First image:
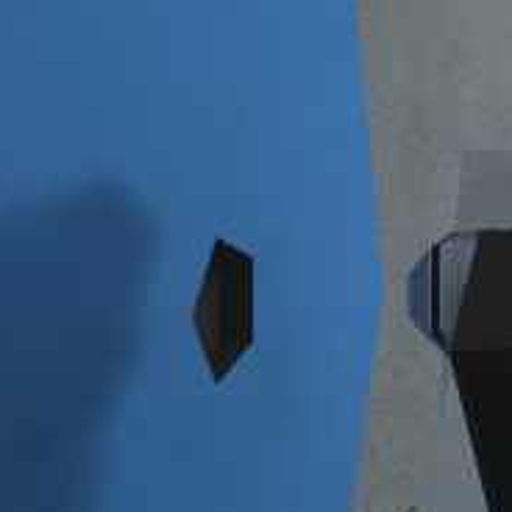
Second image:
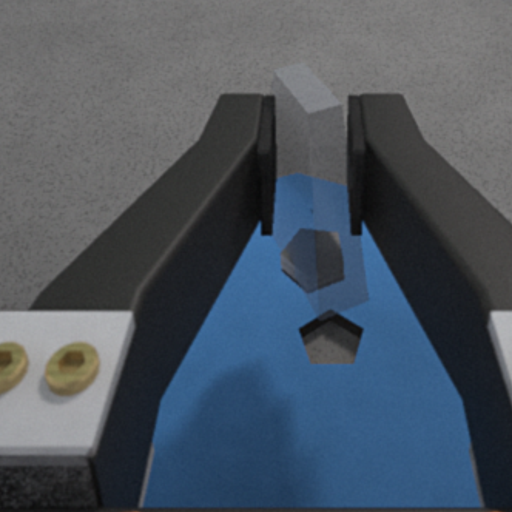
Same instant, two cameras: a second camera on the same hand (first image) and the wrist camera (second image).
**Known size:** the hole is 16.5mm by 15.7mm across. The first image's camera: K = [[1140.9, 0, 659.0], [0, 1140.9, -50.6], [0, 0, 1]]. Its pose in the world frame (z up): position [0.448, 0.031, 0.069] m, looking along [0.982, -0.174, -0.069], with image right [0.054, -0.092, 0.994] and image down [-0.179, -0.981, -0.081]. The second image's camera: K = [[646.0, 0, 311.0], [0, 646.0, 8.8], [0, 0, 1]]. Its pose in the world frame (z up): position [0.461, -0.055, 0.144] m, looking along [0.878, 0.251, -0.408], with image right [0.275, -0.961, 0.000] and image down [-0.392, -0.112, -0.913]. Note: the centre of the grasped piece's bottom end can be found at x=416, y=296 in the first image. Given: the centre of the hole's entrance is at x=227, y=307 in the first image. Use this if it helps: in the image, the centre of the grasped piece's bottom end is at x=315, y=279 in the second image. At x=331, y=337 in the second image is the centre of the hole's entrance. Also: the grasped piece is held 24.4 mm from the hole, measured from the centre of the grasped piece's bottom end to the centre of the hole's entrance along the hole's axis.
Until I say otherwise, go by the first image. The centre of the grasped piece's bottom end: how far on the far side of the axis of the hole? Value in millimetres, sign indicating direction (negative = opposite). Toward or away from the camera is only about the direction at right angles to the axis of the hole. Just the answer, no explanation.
-6

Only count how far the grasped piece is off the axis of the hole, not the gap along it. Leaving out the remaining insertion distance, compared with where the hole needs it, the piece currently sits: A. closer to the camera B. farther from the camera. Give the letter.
A

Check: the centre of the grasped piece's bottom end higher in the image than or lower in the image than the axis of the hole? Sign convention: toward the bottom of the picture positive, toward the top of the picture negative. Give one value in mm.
0

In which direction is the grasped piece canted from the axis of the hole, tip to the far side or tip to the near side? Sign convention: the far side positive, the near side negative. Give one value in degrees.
2

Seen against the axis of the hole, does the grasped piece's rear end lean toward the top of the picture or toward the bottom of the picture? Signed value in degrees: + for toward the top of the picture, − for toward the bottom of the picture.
2

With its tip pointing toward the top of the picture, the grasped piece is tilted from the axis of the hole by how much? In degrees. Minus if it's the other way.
-2

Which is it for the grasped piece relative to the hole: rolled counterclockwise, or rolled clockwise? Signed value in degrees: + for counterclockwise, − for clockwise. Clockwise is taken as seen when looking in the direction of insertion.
24

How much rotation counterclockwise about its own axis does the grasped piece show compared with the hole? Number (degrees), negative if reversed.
24

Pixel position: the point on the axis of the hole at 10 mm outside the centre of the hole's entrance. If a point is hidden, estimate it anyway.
x=310, y=302

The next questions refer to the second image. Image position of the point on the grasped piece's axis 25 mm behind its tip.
x=310, y=190

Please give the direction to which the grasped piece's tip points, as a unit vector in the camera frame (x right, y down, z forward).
[0.04, 0.91, 0.41]

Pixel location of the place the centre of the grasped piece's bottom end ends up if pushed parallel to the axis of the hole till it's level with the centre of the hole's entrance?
x=315, y=354

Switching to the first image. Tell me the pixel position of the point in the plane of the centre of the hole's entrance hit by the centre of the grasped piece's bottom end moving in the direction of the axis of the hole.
x=202, y=309
